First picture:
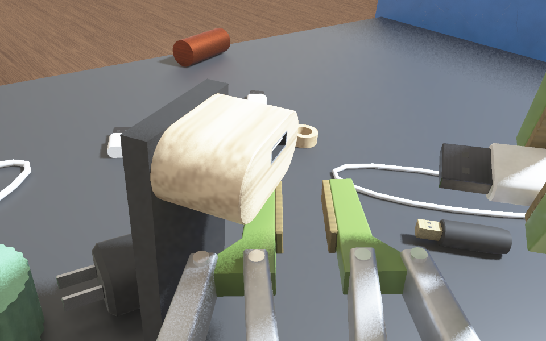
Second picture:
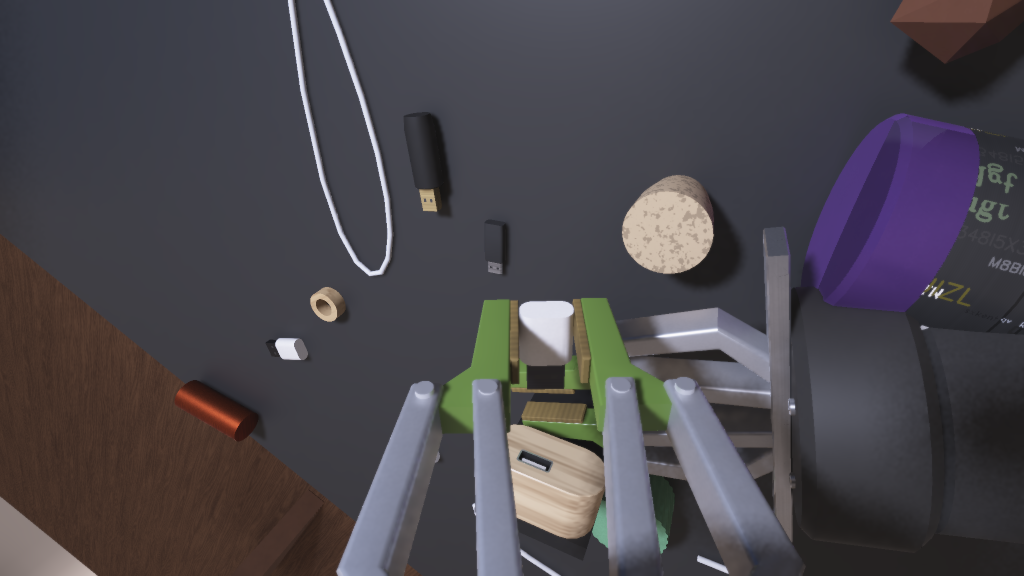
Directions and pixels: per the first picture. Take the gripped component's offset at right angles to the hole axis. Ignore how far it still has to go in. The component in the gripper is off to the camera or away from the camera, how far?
To the camera, 3.1 mm.
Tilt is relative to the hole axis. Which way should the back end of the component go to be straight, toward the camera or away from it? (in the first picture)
Toward the camera, by 3°.
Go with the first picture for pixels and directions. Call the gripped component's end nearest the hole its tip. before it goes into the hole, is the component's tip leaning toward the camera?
yes
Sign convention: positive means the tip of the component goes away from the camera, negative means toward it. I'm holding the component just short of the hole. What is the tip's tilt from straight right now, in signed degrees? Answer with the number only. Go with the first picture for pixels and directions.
-3
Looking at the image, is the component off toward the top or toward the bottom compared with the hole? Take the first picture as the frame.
It's off toward the top of the image.
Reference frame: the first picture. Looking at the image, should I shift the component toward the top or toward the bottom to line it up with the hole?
Shift it toward the bottom of the image.
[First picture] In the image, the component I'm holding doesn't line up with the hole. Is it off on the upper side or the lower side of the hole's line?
upper
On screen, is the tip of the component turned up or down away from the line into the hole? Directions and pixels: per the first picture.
down
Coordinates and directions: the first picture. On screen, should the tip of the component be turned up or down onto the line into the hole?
up
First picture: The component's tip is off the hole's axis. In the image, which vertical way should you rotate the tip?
Up
